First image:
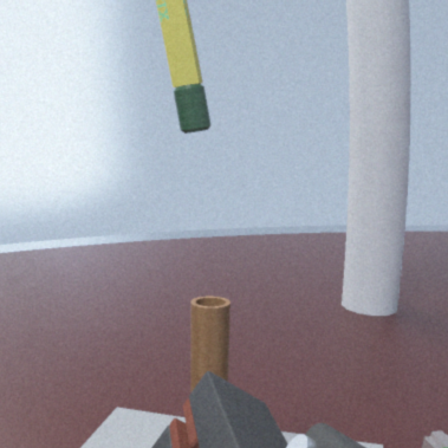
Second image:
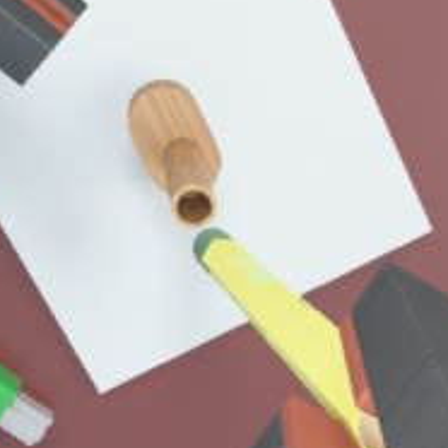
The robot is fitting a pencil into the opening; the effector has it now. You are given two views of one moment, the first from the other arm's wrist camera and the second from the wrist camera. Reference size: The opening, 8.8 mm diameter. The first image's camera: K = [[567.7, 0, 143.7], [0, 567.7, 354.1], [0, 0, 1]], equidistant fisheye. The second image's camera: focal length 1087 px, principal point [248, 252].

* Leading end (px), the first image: [196, 131]
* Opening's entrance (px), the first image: [210, 301]
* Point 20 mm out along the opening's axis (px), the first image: [210, 234]
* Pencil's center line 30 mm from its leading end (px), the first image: [176, 24]
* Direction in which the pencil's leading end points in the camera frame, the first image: [0.18, 0.90, 0.39]
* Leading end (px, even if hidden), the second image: [212, 247]
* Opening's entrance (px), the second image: [194, 207]
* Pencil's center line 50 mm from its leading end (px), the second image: [265, 300]
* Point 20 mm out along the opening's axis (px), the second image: [199, 229]
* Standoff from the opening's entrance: 48.8 mm
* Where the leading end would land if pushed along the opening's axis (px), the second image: [197, 189]
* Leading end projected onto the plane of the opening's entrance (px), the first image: [198, 304]

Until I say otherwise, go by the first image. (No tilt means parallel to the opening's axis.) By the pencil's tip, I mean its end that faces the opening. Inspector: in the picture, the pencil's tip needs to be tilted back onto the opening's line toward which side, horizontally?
Left

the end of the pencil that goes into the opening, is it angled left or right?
right

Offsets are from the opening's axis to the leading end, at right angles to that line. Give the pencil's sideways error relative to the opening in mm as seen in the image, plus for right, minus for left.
-3.6 mm

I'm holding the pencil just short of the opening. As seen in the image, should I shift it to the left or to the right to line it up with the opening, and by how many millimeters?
To the right, 3.6 mm

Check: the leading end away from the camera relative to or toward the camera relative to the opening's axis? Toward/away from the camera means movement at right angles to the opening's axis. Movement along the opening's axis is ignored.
Toward

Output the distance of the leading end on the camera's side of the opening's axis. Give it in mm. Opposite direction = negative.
2.8

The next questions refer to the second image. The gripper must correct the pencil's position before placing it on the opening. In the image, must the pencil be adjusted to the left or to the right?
To the left
